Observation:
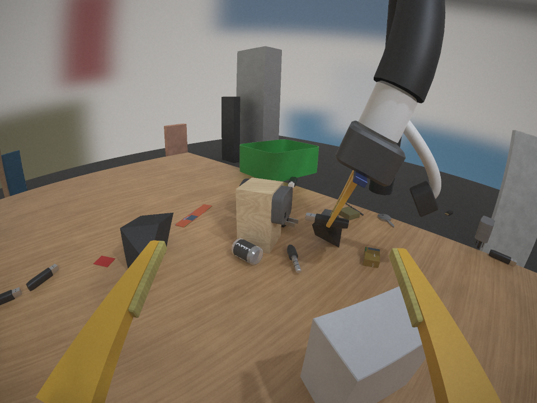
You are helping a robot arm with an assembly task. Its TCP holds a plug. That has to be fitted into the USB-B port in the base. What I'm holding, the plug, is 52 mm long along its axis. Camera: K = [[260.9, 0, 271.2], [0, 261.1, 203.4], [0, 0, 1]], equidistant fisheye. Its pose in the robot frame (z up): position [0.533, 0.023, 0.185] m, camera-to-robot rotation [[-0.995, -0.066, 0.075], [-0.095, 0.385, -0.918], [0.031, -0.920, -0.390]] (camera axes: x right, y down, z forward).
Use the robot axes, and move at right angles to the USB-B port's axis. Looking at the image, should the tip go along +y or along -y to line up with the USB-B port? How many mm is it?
Can't tell exactly from this view: somewhere between 3.0 mm -y and 9.0 mm +y. A closer look or another angle would help.
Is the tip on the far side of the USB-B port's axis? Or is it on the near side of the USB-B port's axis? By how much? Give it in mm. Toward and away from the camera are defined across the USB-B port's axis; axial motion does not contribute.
Can't tell exactly from this view: probably between 7.0 mm to the near side and 15.0 mm to the far side. I'd look again from closer, or from another side.
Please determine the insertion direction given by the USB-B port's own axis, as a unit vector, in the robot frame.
[0.97, -0.22, 0.00]
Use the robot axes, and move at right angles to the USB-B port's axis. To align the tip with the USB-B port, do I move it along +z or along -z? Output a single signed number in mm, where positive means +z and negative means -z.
-1.8
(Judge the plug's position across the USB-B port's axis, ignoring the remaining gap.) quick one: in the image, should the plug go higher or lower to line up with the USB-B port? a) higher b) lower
b
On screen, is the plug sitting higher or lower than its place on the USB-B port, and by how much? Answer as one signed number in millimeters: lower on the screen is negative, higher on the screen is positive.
+2.8 mm
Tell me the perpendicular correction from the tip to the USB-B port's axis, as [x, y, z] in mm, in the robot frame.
[0.6, 2.7, -1.8]
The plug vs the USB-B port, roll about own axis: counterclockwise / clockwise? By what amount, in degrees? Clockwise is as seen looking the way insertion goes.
Unclear from this view: probably between 20° clockwise and 50° counterclockwise. A closer look or another angle would help.
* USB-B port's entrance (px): (285, 215)
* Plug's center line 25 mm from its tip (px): (326, 220)
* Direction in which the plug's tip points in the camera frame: [-0.95, -0.18, 0.26]
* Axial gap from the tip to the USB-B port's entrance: 24.7 mm
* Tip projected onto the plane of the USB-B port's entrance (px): (285, 213)
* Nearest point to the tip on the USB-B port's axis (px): (305, 218)
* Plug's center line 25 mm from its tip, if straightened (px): (326, 219)
